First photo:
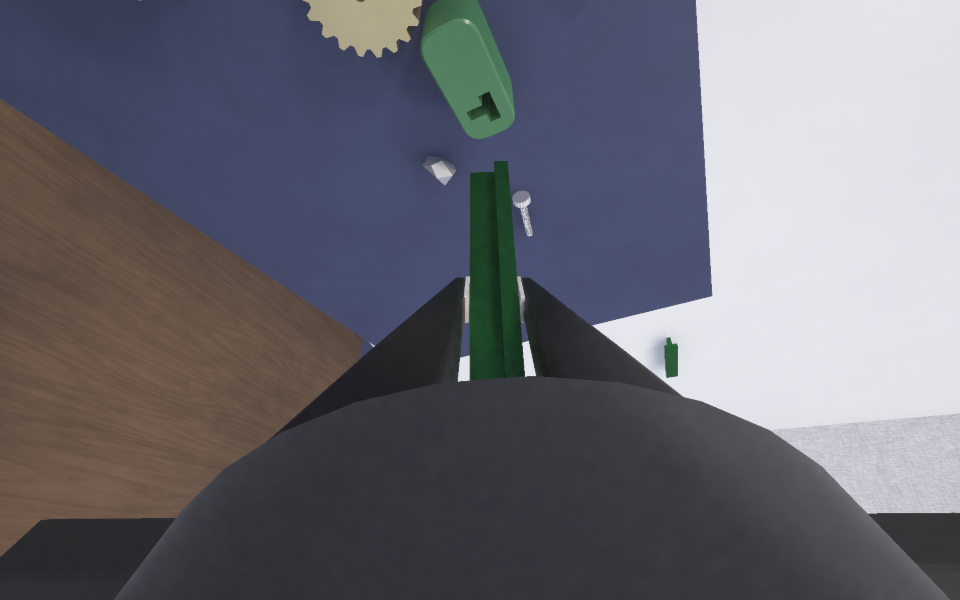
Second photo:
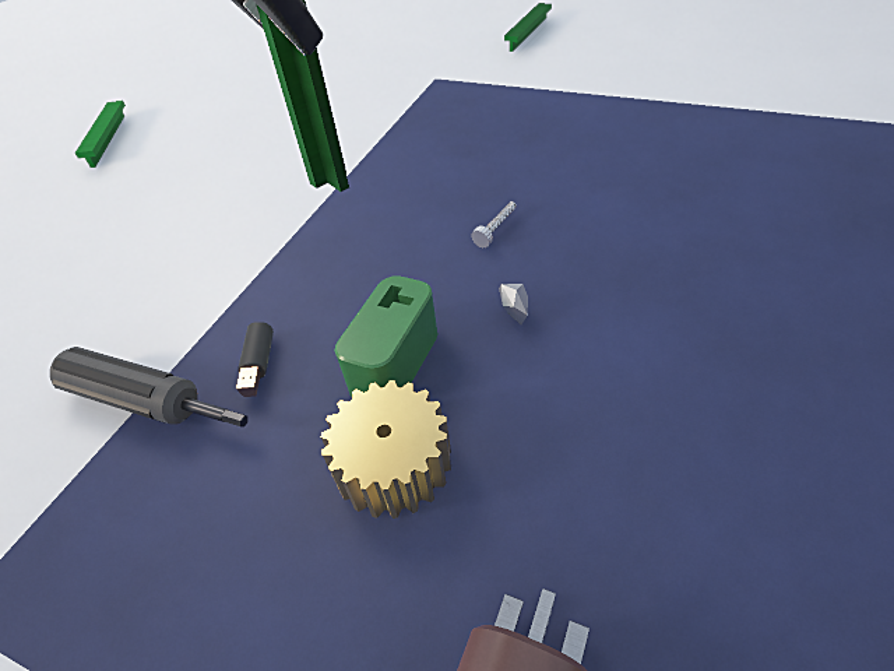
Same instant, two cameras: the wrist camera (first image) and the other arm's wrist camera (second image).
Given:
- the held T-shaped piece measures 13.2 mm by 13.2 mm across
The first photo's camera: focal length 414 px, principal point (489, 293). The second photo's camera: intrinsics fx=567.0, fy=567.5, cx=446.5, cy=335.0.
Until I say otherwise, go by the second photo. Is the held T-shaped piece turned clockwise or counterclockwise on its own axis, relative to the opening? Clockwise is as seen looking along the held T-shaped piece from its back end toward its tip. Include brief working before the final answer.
Across its tip, its midline runs from (319, 190) to (349, 175)
Matched to the opening, that would run from (325, 193) to (344, 173)
So it's rolled about 26° clockwise
Final answer: Clockwise
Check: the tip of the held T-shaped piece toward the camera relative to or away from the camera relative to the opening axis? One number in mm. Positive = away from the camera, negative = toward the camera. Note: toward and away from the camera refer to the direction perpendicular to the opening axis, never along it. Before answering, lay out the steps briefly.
The second photo: tip at (334, 183), opening at (398, 298)
The first photo: tip at (488, 176), opening at (481, 110)
Let g be the gap along the axis, d the offset away from the second photo's camera, and s the offset to the right in the second photo
s ≈ -14.3 mm
In the second photo it looks 45.1 mm out along the axis: 0.73 g + 0.68 d + 0.03 s = 45.1
In the first photo it looks 1.7 mm across the axis (right is positive): 0.87 d - 0.49 s = 1.7
Solving: g = 68.1 mm, d = -6.1 mm
Final answer: -6.1
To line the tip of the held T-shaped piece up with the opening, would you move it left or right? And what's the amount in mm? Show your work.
Tip at (334, 183), opening at (398, 298)
Gap along the axis ≈ 67.9 mm
Pushed straight in, it lands at (369, 314)
Its miss has a component of 31.6 px left
Scale that way ≈ 2.21 px/mm
Offset = 31.6 / 2.21 = 14.3 mm
Final answer: Right, 14.3 mm
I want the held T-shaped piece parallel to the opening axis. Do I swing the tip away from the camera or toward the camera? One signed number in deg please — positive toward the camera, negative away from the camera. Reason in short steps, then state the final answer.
If it were straight, the held T-shaped piece would be seen about 59° from end-on
It's seen about 59° from end-on
Its back end leans 59 - 59 = 0°
Final answer: 0
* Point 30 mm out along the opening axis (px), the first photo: (482, 148)
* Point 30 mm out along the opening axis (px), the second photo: (387, 247)
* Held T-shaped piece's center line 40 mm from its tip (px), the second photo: (305, 70)
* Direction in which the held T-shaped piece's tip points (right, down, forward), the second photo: [0.08, 0.67, 0.74]
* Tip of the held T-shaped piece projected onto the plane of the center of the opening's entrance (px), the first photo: (484, 78)
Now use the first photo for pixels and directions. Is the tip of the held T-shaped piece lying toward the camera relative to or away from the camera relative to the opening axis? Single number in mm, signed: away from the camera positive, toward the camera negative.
-15.4
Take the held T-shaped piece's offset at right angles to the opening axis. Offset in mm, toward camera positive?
15.4 mm
